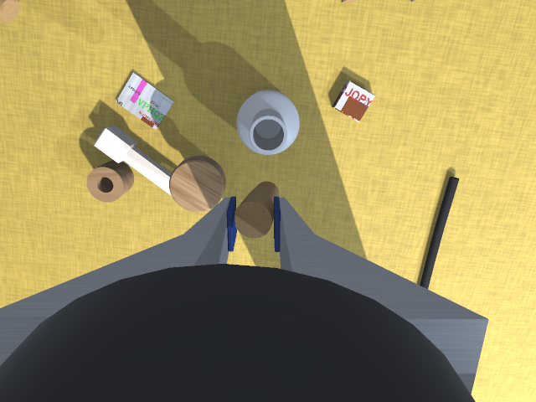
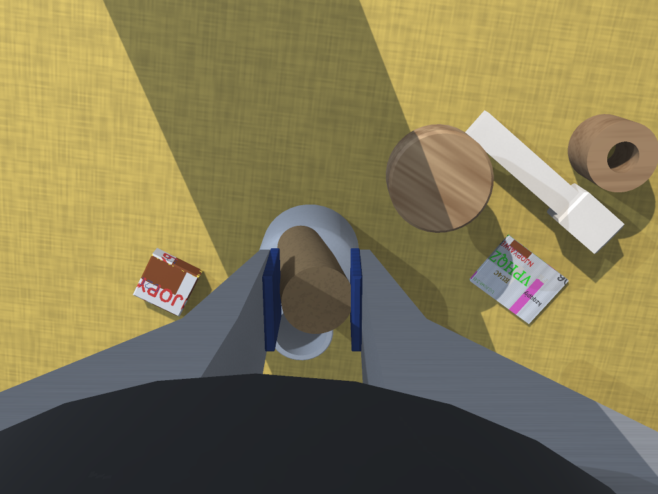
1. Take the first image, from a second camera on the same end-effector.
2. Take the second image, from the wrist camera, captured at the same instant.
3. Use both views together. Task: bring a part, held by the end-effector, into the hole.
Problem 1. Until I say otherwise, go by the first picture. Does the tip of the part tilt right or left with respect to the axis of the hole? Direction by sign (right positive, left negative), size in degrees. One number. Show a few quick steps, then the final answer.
Tip at (267, 193)
30 mm back along its center line: (255, 213)
If it were straight, that would be at (267, 214)
The difference has a component of 11.1 px left
At about 2.33 px/mm, that's 11.1 / 2.33 = 4.8 mm
Its back end leans asin(4.8 / 30) = 9° that way, so its tip points right
So: 9
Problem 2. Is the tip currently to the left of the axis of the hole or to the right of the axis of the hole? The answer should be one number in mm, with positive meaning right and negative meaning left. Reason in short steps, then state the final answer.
Tip at (267, 193), hole at (268, 135)
Gap along the axis ≈ 6.3 mm
Pushed straight in, it lands at (267, 189)
Its miss has a component of 1.0 px left
Scale that way ≈ 1.95 px/mm
Offset = 1.0 / 1.95 = 0.5 mm
So: -0.5
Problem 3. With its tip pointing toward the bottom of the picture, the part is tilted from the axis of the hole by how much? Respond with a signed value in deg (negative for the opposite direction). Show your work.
Tip at (267, 193)
30 mm back along its center line: (255, 213)
If it were straight, that would be at (267, 214)
The difference has a component of 0.3 px toward the top of the picture
At about 2.17 px/mm, that's 0.3 / 2.17 = 0.1 mm
Its back end leans asin(0.1 / 30) = 0° that way
So: 0
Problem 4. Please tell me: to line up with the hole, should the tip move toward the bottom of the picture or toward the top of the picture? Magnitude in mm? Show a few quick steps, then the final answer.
Tip at (267, 193), hole at (268, 135)
Gap along the axis ≈ 6.3 mm
Pushed straight in, it lands at (267, 189)
Its miss has a component of 54.4 px toward the bottom of the picture
Scale that way ≈ 1.91 px/mm
Offset = 54.4 / 1.91 = 28.5 mm
So: up, 28.5 mm
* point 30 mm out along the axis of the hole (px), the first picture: (268, 145)
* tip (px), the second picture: (300, 247)
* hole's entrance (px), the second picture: (300, 331)
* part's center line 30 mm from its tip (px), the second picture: (313, 288)
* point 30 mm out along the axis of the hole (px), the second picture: (294, 383)
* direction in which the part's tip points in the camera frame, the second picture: [-0.15, -0.32, 0.94]
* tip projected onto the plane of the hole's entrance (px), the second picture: (301, 240)
